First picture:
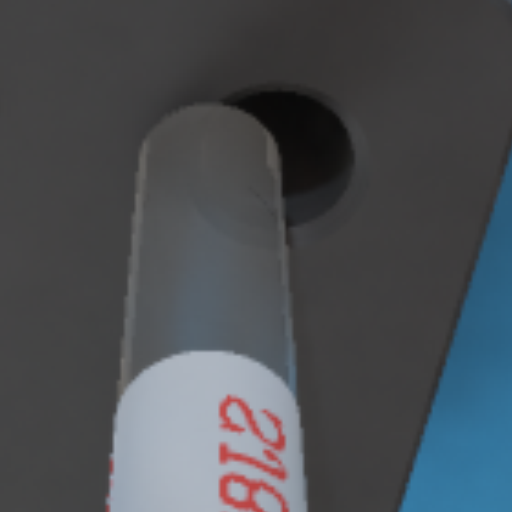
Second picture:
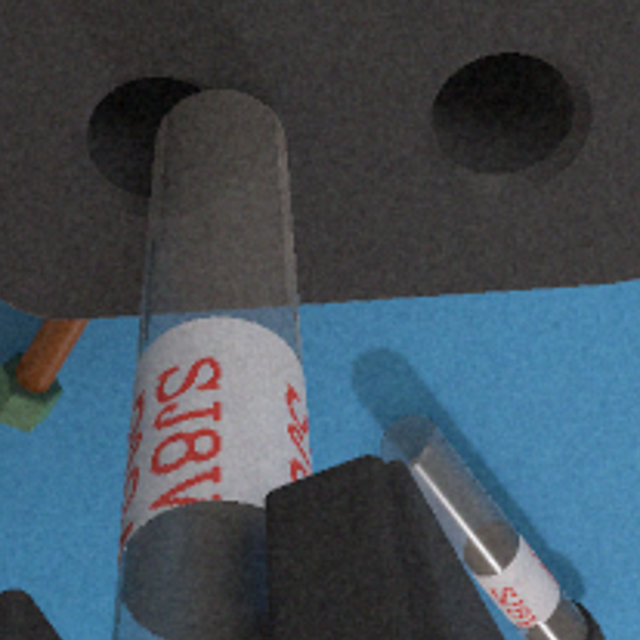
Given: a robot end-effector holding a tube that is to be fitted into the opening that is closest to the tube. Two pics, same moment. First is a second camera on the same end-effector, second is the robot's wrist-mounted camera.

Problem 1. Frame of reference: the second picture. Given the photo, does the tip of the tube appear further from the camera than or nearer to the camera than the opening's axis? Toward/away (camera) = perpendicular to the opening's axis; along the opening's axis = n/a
nearer
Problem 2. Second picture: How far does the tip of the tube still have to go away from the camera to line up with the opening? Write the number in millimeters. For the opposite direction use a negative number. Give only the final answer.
1
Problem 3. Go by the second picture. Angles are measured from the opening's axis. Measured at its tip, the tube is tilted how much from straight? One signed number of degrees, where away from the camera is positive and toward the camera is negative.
+3°
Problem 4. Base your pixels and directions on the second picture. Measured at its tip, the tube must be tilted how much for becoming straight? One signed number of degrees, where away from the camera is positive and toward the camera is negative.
-3°
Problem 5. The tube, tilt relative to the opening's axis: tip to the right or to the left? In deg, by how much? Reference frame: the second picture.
1° right
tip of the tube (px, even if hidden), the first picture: [209, 160]
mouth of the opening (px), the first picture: [277, 168]
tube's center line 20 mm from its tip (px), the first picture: [208, 287]
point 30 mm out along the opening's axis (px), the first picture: [289, 355]
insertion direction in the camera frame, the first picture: [0.01, -0.33, 0.94]
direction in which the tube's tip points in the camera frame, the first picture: [0.00, -0.38, 0.92]
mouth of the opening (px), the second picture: [157, 146]
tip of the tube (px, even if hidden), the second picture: [220, 141]
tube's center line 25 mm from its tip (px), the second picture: [219, 293]
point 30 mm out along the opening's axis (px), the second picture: [150, 350]
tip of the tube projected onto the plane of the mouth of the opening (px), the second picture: [220, 139]
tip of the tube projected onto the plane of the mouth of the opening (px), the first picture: [209, 158]
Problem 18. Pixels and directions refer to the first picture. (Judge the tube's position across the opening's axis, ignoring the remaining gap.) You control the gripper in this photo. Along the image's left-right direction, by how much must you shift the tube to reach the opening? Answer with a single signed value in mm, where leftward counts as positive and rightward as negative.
-6 mm
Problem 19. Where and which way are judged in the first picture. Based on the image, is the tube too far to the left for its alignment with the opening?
Yes
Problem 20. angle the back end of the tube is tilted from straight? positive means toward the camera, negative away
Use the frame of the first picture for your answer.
-3°
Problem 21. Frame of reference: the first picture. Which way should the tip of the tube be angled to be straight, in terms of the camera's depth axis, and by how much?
Away from the camera, 3°
